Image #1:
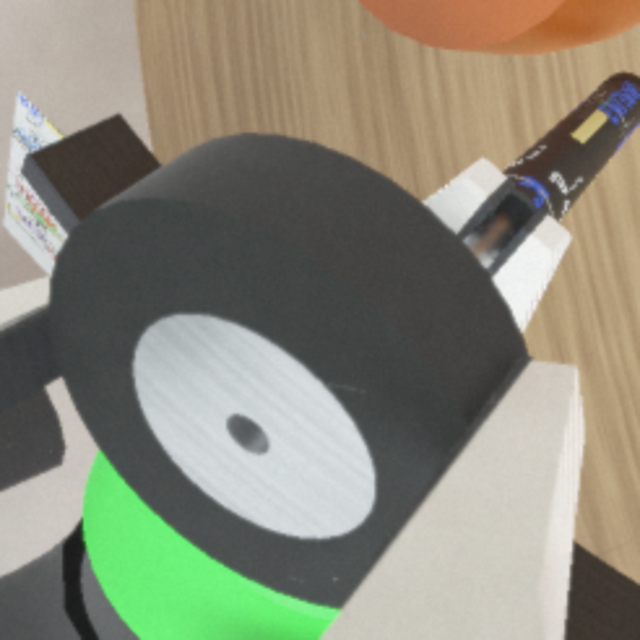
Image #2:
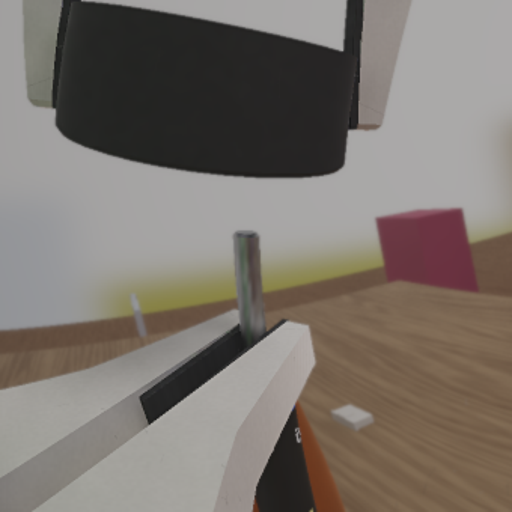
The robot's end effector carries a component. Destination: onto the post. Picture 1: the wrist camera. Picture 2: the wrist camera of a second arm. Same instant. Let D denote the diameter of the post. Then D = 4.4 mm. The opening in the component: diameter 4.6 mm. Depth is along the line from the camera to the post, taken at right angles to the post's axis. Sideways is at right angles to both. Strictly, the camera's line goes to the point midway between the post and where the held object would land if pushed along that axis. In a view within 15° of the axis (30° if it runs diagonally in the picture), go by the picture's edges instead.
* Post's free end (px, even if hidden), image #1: [432, 298]
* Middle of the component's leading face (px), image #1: [321, 341]
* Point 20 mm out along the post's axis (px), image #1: [351, 382]
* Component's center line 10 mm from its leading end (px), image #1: [280, 393]
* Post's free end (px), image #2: [246, 232]
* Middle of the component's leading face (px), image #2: [199, 147]
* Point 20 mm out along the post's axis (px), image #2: [247, 103]
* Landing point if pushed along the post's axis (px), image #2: [200, 231]
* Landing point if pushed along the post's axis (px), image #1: [375, 293]
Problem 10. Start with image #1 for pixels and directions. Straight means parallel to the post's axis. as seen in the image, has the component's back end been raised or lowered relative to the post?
it's been lowered.
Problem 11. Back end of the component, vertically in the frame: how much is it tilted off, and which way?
6°, down
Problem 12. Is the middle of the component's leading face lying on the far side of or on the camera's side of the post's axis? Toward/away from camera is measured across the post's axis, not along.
Far side
